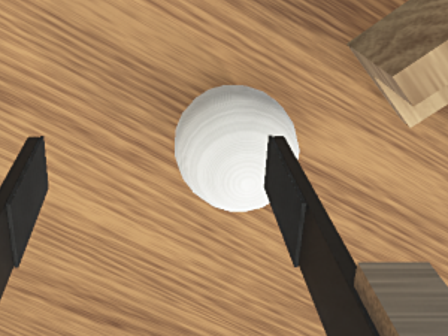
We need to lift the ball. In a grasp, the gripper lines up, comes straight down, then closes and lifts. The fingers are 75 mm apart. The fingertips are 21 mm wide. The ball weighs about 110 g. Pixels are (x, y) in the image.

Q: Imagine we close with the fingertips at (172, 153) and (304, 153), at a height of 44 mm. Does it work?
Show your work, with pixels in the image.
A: Way in: clear.
The fingers overlap it by 27 mm from their tips.
Width at the pads: 67 mm
Once gripped, the pads press on it about 10° from head-on.
Weight: about 110 g
Center of mass: (234, 145), 1 mm horizontally from the middle of where it's gripped
The pads can hold that.
Answer: Yes
